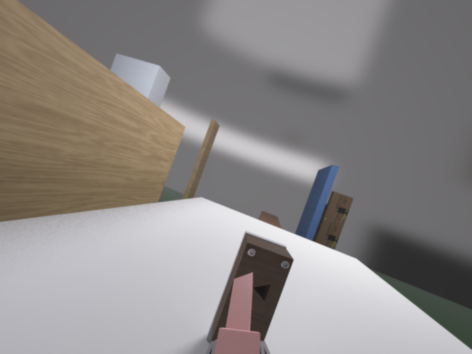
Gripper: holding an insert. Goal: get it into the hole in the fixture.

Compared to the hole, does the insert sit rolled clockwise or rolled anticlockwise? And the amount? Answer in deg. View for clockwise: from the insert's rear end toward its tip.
20 degrees anticlockwise
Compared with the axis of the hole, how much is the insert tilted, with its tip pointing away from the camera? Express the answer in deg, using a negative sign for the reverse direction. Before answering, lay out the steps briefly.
Tip at [246, 279]
30 mm back along its center line: [241, 330]
If it were straight, that would be at [249, 312]
The difference has a component of 19.7 px further from the camera
At about 2.06 px/mm, that's 19.7 / 2.06 = 9.6 mm
Its rear end leans asin(9.6 / 30) = 19° that way, so its tip points nearer to the camera
=> -19
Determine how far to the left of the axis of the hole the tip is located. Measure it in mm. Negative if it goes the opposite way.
10.0
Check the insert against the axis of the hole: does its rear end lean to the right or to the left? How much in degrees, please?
10 degrees left
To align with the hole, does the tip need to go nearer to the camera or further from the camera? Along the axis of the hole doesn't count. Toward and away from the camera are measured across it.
Further
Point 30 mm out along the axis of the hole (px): [269, 319]
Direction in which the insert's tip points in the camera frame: [0.13, -0.34, 0.93]
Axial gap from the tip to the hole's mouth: 25.6 mm
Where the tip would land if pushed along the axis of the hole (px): [245, 262]
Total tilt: 21 degrees
